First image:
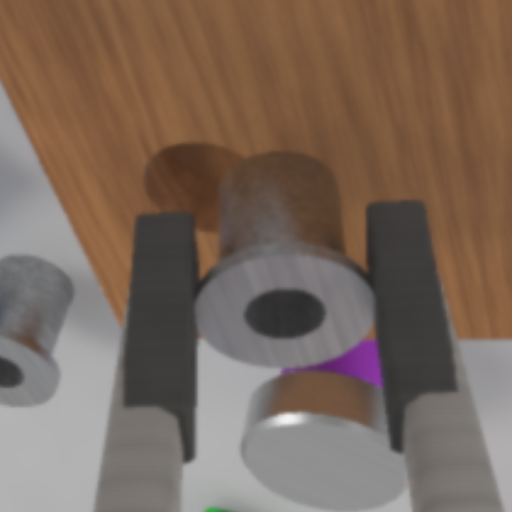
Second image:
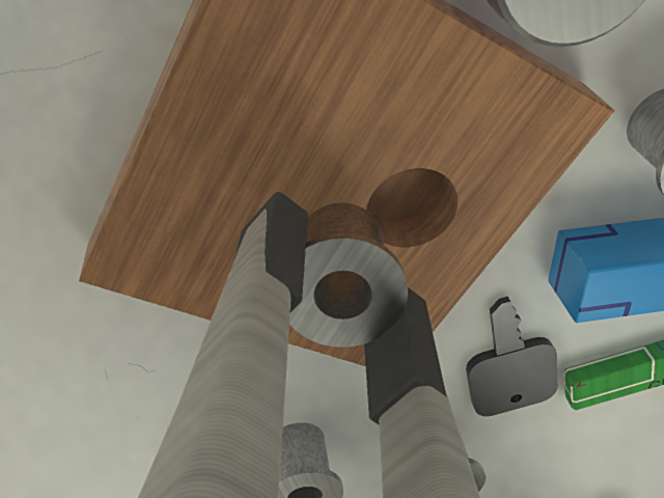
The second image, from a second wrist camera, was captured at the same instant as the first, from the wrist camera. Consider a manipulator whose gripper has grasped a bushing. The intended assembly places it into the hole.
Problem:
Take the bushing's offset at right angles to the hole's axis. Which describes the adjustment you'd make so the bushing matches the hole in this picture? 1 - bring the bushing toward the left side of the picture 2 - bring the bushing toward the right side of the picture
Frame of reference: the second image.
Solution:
2
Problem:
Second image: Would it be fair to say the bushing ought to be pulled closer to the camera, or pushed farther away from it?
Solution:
pushed
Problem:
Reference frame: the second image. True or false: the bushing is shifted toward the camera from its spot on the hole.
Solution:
True
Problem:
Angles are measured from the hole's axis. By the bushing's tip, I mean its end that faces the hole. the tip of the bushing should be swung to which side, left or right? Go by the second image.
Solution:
left
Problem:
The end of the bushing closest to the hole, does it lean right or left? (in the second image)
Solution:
It leans right.
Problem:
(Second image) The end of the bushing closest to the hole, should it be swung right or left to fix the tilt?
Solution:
It should be swung left.
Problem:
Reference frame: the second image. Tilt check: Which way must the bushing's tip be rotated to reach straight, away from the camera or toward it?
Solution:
The tip must be rotated 10° toward the camera.
